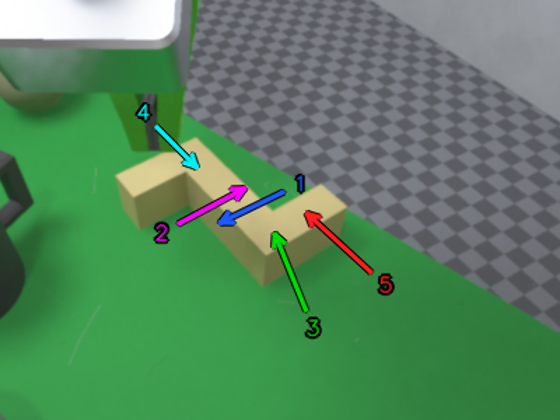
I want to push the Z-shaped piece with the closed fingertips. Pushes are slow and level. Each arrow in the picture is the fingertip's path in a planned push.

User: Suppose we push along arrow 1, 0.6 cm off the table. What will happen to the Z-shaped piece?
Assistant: It slides along with almost no turn.
